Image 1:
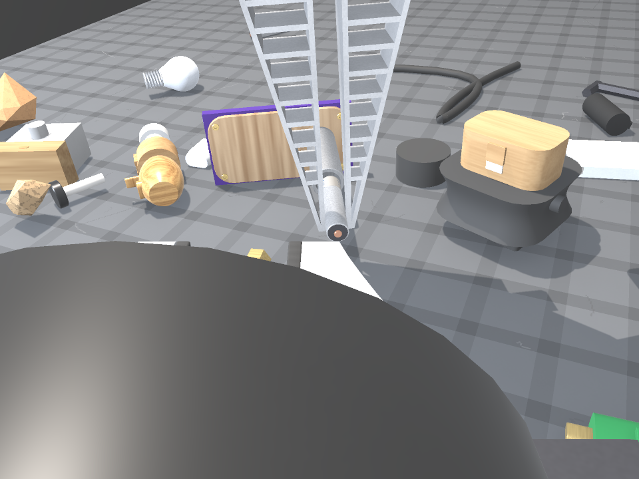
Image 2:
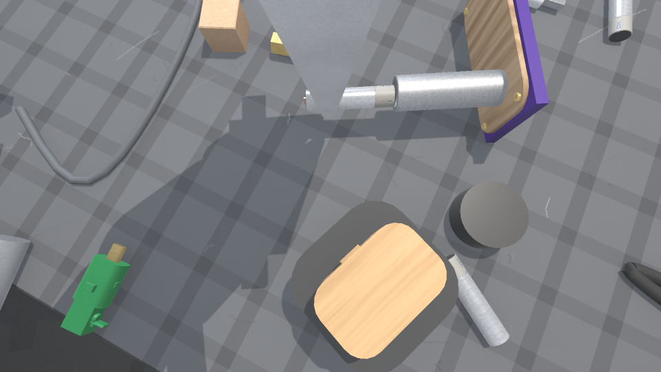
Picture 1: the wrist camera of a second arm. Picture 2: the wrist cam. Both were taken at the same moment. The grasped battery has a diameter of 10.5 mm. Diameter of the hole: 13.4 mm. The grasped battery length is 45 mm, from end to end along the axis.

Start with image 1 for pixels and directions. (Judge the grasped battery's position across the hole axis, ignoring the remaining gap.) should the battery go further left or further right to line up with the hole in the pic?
further left
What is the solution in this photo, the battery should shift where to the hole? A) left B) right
A
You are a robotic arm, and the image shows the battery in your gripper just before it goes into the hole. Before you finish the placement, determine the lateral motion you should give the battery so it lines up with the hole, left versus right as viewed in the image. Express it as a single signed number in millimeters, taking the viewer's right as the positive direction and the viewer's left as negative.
-0.8 mm
